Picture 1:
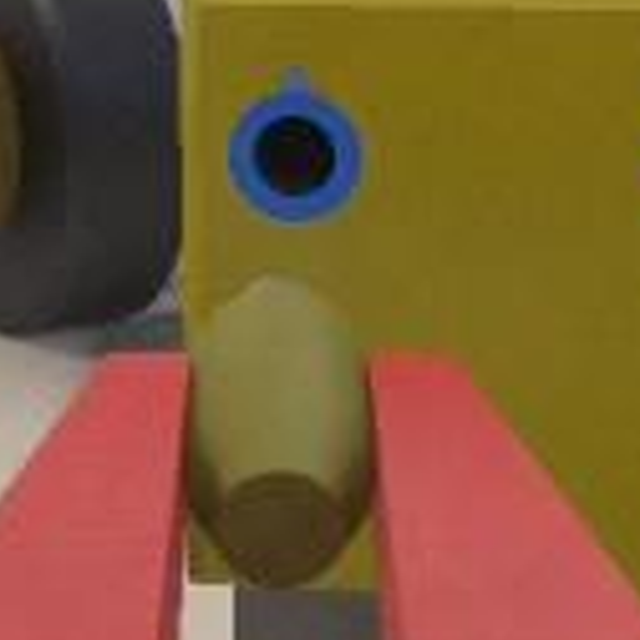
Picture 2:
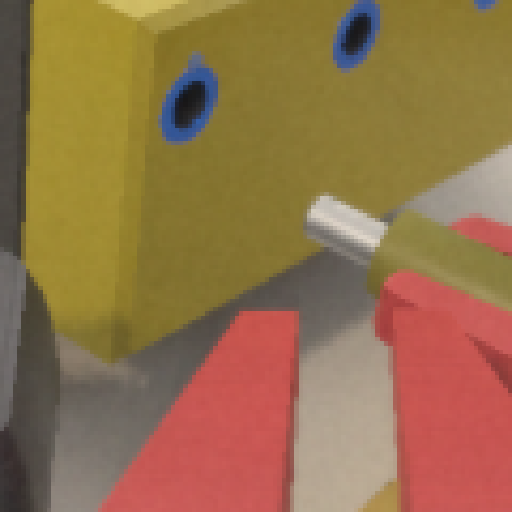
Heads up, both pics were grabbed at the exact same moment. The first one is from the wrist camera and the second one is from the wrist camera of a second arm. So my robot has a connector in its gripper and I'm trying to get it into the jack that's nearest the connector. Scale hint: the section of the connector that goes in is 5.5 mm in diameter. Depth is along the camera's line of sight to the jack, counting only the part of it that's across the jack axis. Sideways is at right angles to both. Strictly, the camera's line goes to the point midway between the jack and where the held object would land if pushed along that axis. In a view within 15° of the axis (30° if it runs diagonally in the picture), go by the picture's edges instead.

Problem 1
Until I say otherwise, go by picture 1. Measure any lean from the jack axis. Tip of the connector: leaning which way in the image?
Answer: Left
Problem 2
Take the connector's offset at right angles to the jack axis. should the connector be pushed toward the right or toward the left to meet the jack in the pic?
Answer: toward the left
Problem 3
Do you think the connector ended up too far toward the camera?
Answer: No
